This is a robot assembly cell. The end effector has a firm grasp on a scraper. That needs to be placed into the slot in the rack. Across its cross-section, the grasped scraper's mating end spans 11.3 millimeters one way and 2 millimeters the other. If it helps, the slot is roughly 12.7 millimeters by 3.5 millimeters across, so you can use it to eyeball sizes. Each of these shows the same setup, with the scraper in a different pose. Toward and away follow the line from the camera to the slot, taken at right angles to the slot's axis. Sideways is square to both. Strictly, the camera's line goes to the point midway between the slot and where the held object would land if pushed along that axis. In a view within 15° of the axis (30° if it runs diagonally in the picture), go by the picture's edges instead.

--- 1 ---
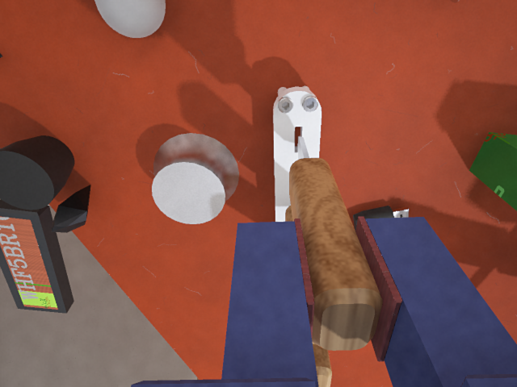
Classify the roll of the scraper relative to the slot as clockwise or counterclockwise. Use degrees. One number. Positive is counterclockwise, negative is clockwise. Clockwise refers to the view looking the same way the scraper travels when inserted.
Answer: 0.0
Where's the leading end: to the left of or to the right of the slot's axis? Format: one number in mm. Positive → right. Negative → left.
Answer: 0.0
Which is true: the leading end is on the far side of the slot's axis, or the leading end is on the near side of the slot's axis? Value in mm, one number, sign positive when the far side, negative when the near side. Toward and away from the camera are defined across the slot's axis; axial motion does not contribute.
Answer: 0.0
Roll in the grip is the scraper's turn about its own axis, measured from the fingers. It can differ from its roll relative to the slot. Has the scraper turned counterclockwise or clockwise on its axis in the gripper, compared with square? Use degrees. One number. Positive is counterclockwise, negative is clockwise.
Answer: 0.0
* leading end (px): [299, 142]
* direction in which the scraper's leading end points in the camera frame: [0.01, -0.55, 0.84]

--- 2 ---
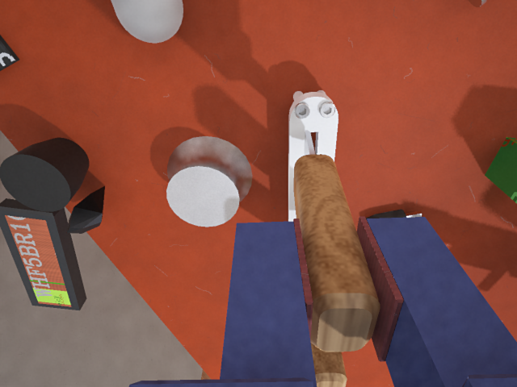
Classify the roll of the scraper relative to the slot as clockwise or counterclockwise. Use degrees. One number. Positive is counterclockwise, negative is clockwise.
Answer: 0.0
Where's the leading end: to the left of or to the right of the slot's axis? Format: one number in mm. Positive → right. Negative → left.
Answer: -2.5
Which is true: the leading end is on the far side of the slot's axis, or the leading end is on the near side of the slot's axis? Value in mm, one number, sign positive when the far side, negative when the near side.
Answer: -6.0
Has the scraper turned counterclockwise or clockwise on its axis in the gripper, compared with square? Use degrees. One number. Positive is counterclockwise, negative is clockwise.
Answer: 0.0
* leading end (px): [305, 136]
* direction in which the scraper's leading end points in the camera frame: [0.04, -0.58, 0.81]

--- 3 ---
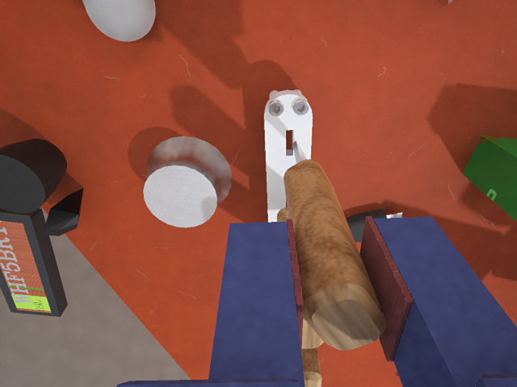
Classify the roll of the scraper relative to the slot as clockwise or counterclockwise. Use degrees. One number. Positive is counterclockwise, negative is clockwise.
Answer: +29.9
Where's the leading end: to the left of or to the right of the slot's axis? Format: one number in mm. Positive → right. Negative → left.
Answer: +3.7
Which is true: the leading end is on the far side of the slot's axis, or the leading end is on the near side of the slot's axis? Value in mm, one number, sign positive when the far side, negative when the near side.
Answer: +1.8
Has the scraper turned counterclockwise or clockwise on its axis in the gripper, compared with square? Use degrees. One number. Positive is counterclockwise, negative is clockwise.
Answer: +29.9
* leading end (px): [298, 146]
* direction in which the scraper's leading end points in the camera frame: [0.01, -0.52, 0.85]

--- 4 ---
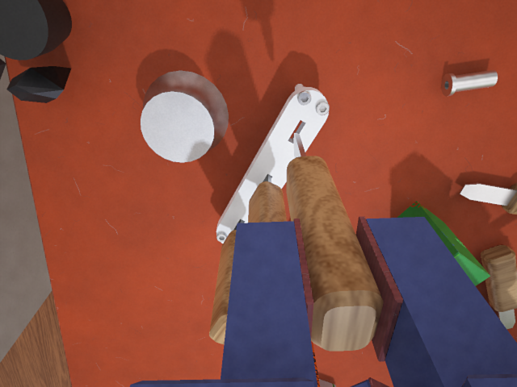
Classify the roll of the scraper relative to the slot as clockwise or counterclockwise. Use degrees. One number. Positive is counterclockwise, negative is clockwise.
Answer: +30.6
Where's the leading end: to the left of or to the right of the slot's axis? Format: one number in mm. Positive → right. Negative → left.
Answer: -1.9
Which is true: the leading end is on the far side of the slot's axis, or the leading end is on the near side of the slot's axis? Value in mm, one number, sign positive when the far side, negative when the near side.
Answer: -5.4
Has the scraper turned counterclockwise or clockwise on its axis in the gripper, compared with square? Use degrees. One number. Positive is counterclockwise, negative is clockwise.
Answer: 0.0
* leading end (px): [294, 139]
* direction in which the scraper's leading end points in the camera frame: [-0.02, -0.56, 0.83]

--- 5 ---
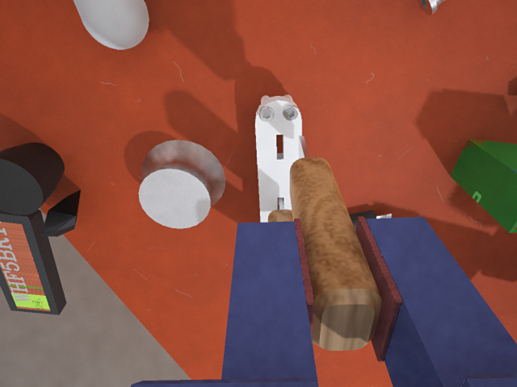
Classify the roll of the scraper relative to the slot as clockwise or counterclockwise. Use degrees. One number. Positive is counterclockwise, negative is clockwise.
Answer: 0.0
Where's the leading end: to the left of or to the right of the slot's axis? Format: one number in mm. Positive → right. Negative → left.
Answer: +9.2
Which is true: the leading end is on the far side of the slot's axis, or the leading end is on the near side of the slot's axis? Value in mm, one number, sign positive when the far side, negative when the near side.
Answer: -2.9
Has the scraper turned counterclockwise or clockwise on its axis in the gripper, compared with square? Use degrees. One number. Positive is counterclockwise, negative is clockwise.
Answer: 0.0
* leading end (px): [299, 141]
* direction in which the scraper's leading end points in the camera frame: [0.01, -0.55, 0.83]

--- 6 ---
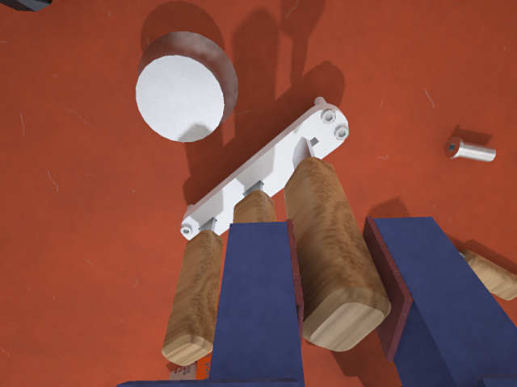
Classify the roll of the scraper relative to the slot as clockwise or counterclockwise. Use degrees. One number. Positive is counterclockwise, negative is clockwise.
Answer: +20.9
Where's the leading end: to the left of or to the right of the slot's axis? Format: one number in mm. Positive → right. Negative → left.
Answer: -2.5
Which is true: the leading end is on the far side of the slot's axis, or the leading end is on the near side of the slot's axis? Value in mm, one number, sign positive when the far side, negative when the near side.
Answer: -6.7
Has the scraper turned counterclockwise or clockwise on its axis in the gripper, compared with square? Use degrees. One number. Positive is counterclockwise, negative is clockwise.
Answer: -29.7
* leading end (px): [299, 142]
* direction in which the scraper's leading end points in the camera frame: [0.01, -0.55, 0.84]

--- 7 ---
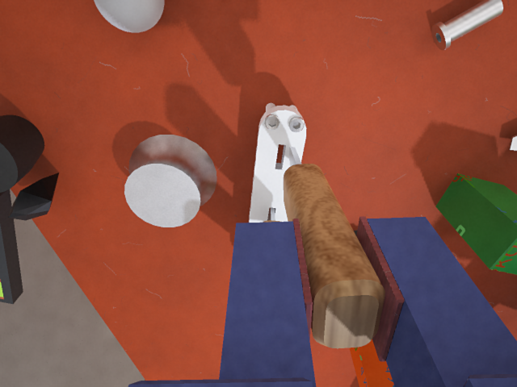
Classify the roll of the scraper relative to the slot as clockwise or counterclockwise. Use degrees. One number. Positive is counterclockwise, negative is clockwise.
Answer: +8.7
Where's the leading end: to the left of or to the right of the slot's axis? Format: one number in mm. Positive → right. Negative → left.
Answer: +4.9
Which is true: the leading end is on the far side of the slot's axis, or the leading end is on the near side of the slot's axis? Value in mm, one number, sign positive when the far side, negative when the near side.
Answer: -1.3
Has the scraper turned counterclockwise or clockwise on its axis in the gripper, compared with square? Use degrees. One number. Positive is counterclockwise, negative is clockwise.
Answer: +0.1
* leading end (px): [290, 153]
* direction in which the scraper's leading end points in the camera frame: [-0.04, -0.49, 0.87]

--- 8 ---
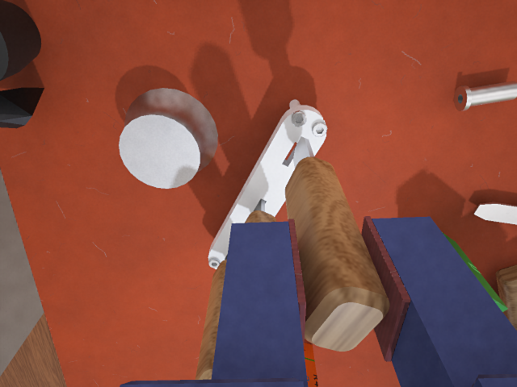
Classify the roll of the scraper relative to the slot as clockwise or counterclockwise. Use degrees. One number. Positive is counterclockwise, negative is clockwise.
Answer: +5.0
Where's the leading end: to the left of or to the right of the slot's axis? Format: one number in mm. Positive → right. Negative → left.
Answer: +4.5
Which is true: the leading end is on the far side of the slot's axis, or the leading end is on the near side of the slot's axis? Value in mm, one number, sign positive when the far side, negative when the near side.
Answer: -5.7
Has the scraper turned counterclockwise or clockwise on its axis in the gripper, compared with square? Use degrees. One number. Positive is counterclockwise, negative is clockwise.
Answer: -24.3
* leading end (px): [299, 142]
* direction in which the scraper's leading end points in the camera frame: [0.01, -0.55, 0.84]
